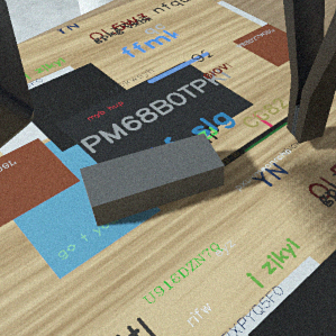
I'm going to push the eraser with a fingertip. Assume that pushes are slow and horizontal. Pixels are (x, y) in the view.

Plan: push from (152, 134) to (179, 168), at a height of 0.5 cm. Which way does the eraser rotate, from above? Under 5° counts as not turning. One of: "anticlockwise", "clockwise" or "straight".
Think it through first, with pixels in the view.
In the view, it goes mostly down.
The center of mass is at (153, 177).
The push's line passes right of the center of mass.
Pushing down, right of the center of mass, turns it clockwise.
Answer: clockwise
